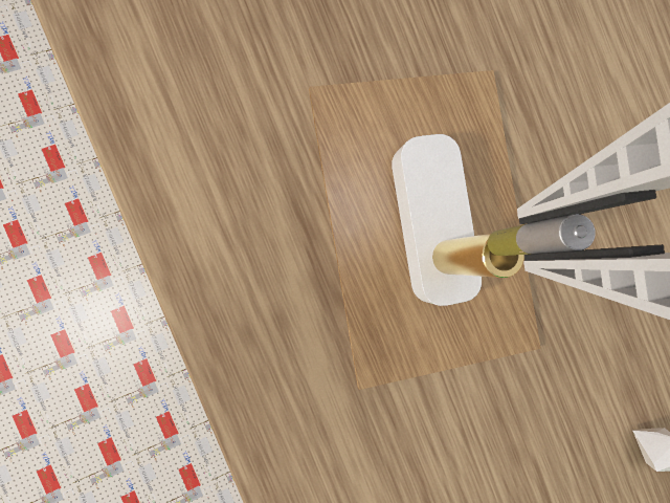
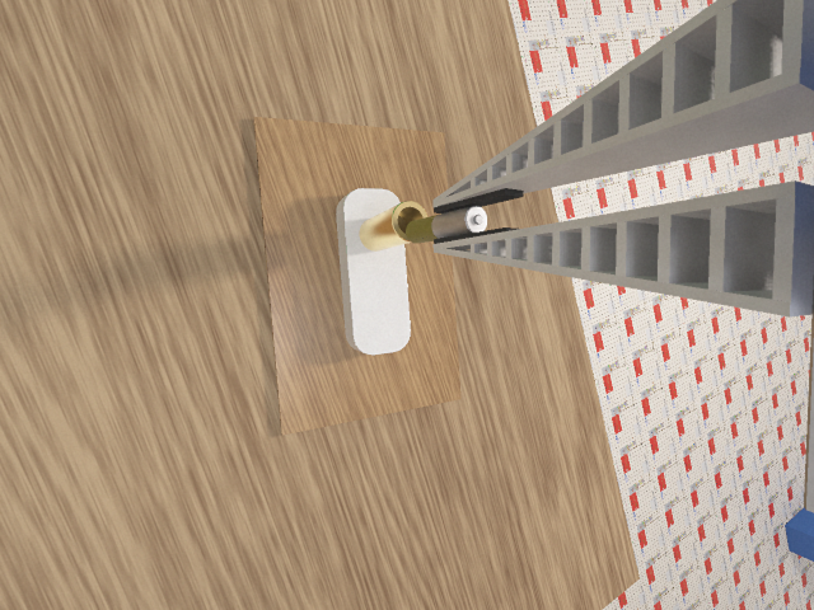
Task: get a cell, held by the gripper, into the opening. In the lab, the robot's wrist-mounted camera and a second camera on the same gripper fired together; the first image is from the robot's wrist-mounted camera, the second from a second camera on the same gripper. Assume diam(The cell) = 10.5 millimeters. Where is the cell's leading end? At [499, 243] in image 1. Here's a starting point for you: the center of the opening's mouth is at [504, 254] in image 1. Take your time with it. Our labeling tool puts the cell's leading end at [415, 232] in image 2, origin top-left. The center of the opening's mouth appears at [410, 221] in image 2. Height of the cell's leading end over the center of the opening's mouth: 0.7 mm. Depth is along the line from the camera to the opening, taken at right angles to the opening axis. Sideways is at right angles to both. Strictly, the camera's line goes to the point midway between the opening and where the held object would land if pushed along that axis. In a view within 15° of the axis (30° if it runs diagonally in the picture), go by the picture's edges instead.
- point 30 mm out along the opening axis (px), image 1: [561, 252]
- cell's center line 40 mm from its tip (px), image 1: [568, 233]
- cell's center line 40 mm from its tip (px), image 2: [470, 221]
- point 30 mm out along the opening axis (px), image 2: [442, 209]
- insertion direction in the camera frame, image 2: [-0.40, -0.02, 0.91]
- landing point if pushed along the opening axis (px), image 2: [414, 232]
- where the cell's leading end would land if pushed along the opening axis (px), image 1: [498, 243]
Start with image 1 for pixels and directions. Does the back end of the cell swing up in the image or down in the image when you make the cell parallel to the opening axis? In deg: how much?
down, 1°
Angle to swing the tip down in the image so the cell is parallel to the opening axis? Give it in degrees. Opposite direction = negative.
-1
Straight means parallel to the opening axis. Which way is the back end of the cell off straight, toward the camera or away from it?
Toward the camera, by 6°.
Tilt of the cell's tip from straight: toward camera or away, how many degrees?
Away, 6°
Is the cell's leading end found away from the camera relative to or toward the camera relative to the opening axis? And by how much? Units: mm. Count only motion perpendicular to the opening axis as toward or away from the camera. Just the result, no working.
toward, 2 mm
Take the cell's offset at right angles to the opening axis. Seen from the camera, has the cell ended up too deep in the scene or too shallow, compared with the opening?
Too shallow
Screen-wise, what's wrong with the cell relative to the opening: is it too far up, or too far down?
It's too far up on the screen.
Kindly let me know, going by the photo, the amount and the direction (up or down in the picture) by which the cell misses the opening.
Up, 5 mm
